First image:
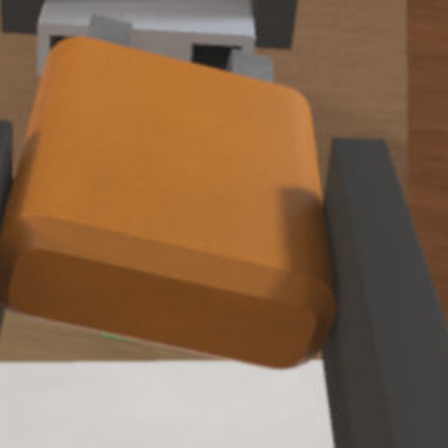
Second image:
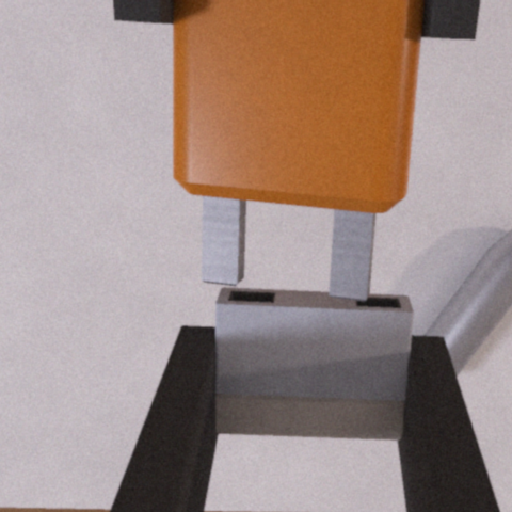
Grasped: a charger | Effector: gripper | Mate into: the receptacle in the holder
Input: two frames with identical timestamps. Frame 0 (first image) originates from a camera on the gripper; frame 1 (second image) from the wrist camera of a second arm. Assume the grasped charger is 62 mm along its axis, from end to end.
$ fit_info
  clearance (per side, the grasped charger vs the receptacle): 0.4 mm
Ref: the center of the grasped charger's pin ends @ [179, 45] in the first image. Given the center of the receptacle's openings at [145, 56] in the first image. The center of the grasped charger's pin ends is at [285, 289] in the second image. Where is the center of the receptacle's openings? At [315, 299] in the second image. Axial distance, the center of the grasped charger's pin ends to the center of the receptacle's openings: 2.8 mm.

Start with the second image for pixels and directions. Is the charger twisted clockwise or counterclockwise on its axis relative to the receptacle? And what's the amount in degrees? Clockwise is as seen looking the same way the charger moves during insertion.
clockwise, 12°
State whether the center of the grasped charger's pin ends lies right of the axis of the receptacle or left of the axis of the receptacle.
left
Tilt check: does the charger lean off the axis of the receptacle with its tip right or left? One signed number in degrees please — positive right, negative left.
0
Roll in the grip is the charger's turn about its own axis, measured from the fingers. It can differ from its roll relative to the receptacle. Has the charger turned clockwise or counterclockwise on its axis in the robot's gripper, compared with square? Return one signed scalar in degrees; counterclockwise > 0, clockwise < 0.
-12
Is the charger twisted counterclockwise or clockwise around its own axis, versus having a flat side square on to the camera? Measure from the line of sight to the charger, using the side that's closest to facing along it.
clockwise
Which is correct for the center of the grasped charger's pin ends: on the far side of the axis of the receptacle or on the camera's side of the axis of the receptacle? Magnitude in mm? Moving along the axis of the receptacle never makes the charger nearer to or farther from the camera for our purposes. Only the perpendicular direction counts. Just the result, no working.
camera's side, 3.6 mm
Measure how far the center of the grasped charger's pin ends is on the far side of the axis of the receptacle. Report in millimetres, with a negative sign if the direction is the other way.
-3.6
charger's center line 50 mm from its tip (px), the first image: [167, 242]
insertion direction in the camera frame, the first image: [-0.02, -0.46, 0.89]
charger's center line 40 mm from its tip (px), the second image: [296, 42]
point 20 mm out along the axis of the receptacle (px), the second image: [320, 186]
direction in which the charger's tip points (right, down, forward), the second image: [-0.06, 0.95, 0.30]
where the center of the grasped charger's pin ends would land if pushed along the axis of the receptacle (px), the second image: [284, 304]
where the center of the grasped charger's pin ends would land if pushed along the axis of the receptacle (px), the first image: [180, 37]
